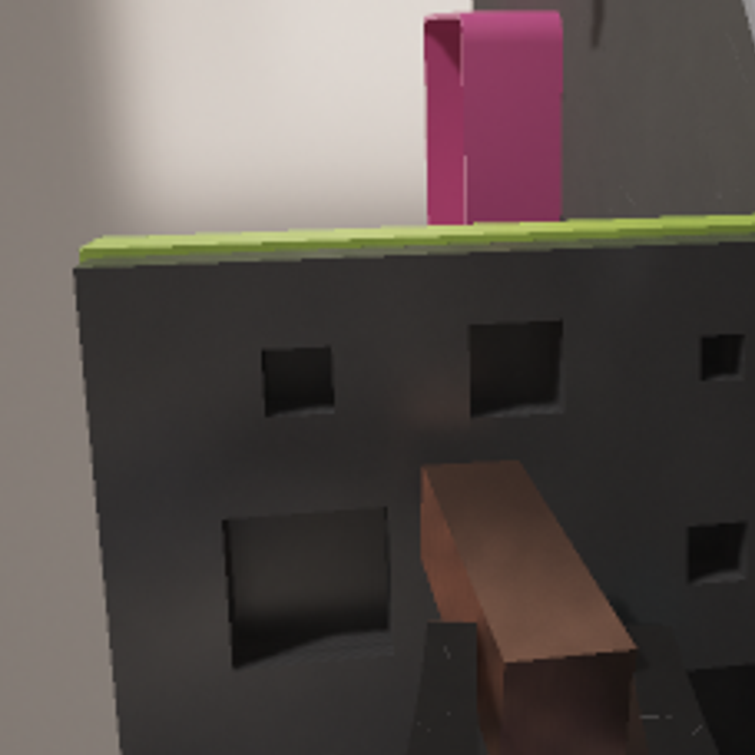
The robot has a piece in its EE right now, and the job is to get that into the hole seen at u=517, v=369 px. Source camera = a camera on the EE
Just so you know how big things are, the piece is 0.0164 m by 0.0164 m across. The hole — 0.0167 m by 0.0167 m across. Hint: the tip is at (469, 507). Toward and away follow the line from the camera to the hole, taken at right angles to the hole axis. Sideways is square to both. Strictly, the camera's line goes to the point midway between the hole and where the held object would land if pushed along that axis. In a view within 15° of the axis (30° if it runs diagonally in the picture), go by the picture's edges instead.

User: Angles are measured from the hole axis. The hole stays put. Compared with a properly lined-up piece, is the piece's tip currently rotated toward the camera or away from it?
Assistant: The tip is rotated 7° toward the camera.

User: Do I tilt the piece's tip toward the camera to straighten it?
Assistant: No.

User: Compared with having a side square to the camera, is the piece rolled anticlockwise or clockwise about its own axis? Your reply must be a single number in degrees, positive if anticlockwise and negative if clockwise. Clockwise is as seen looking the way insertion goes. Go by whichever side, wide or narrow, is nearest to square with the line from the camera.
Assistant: -25

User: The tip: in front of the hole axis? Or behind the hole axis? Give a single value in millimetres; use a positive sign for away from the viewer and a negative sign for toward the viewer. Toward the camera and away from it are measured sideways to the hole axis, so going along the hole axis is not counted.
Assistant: +13.8

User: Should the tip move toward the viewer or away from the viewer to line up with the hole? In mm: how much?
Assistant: 13.8 mm toward
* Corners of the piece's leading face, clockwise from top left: (422, 465), (518, 460), (513, 547), (419, 554)
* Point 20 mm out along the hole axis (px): (541, 399)
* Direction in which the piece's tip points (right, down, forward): [-0.23, -0.29, 0.93]
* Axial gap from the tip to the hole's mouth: 10.2 mm
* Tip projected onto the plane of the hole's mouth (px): (460, 486)
